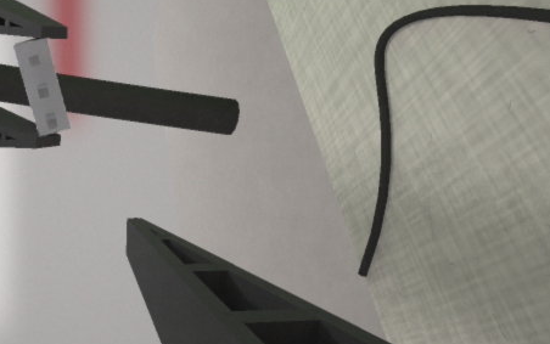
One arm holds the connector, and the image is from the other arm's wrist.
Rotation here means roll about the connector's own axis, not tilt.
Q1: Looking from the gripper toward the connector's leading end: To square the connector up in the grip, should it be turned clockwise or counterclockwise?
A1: Counterclockwise
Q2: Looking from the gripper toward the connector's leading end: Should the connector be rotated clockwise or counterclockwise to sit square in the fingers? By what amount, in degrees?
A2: Counterclockwise, 19 deg
